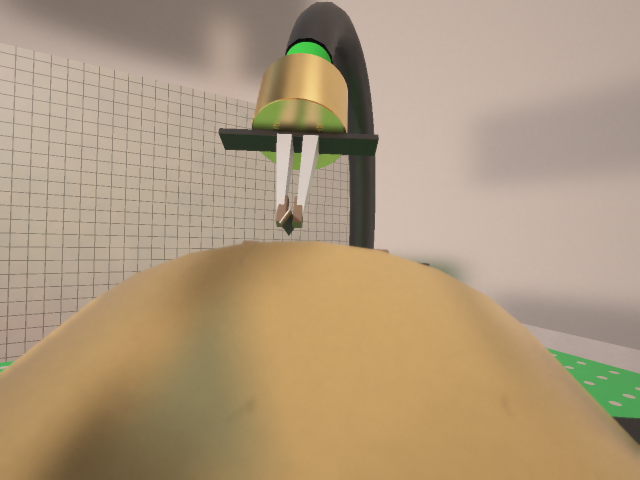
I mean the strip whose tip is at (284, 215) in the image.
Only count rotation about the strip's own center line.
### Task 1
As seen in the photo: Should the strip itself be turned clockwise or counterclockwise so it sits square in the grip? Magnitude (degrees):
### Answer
32 degrees counterclockwise
